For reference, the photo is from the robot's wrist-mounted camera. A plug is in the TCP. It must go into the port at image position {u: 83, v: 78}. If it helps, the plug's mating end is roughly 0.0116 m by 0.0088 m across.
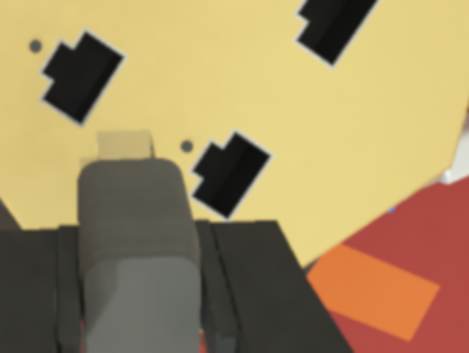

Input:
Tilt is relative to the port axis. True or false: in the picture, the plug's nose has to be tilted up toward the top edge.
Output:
False

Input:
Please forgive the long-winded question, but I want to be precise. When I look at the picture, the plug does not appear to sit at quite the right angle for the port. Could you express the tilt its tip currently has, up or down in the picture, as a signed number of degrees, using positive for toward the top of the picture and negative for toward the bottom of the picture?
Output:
+14°

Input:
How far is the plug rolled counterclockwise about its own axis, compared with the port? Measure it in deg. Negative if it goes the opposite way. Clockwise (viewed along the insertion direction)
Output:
36

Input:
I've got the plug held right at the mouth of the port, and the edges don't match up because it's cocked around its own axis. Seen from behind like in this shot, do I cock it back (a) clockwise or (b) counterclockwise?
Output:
a

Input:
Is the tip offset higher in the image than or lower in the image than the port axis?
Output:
Lower

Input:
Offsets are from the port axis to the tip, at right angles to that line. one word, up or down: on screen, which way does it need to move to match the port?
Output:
up
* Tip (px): (124, 173)
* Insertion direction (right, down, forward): [-0.08, -0.25, 0.96]
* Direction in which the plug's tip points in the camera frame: [-0.02, -0.49, 0.87]

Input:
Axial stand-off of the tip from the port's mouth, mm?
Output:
Unclear from nearly end-on: probably 29 to 46 mm. A side view would settle it.
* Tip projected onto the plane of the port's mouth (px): (101, 141)
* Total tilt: 15°
